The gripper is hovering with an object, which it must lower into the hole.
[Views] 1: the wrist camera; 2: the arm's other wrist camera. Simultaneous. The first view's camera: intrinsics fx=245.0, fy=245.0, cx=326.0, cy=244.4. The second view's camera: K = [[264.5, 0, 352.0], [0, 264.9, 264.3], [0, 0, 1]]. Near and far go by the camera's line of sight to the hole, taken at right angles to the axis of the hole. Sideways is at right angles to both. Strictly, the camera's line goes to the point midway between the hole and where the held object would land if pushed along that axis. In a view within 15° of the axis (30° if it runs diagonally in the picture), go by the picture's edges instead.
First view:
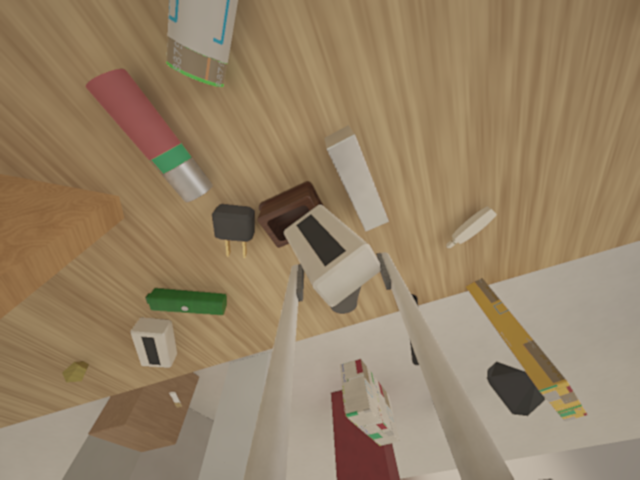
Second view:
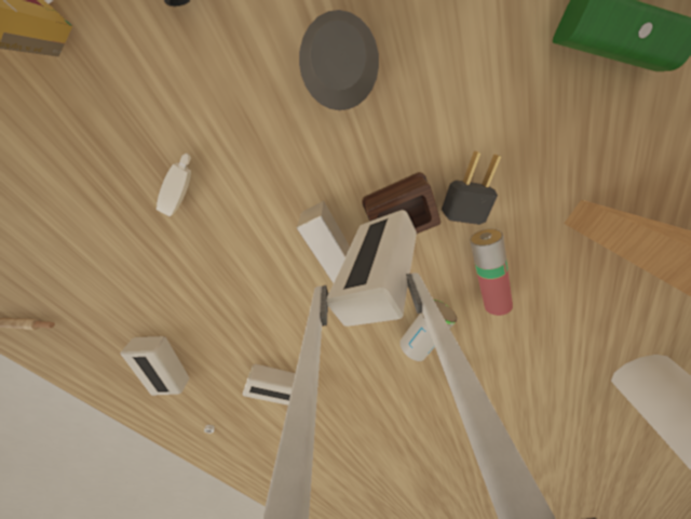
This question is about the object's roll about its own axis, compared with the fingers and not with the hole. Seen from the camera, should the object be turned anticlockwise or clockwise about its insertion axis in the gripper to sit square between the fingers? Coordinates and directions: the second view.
Clockwise
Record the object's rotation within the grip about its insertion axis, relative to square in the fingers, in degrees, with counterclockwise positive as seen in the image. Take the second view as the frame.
+22.7°
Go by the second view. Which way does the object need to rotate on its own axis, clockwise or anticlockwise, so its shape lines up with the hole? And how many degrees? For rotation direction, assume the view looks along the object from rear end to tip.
clockwise, 5.2°
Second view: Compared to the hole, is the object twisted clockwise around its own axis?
no
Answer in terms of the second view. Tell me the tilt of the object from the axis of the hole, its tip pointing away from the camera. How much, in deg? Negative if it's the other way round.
-0.8
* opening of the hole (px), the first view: [292, 224]
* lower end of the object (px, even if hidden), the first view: [309, 227]
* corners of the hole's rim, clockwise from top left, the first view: [265, 221], [305, 203], [318, 226], [279, 242]
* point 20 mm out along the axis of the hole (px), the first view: [290, 240]
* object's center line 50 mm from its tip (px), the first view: [338, 264]
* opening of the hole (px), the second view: [404, 218]
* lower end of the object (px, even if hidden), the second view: [387, 229]
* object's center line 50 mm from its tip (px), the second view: [368, 289]
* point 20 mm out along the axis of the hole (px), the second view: [411, 232]
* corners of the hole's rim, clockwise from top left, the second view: [375, 214], [424, 193], [433, 221], [386, 240]
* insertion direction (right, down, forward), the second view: [-0.03, -0.54, 0.84]
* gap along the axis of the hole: 10.0 mm
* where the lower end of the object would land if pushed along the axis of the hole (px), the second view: [385, 222]
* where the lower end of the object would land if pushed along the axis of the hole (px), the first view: [309, 219]
